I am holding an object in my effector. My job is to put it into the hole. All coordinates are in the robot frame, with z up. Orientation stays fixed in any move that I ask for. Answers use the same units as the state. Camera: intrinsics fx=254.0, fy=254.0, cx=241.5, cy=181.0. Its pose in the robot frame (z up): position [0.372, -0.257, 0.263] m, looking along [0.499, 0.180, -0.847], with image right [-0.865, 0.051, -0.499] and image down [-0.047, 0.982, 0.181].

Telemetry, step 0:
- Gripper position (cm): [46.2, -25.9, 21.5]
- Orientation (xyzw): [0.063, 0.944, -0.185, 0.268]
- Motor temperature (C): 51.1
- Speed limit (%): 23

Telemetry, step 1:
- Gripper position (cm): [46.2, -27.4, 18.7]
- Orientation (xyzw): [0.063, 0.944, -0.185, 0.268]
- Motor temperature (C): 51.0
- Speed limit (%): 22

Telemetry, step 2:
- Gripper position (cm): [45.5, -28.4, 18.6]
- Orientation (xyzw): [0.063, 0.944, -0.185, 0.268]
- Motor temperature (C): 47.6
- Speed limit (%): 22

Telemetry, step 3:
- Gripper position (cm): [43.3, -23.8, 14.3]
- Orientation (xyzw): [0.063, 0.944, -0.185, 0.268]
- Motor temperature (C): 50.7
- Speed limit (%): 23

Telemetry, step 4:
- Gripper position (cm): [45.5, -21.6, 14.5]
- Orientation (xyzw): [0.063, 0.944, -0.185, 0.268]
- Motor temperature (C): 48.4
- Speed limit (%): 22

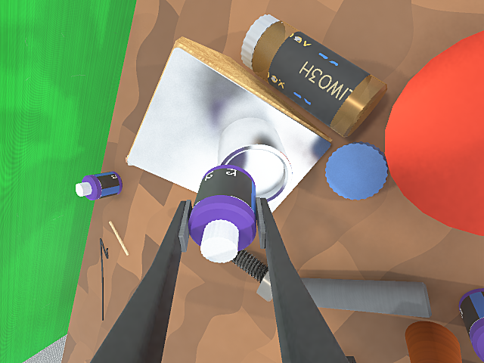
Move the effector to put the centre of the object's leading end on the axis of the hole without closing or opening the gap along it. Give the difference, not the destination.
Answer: [-1.5, 0.1, -1.0]

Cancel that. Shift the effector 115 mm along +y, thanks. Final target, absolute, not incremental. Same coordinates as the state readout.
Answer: [45.5, -10.1, 14.5]

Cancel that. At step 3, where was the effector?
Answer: [43.3, -23.8, 14.3]
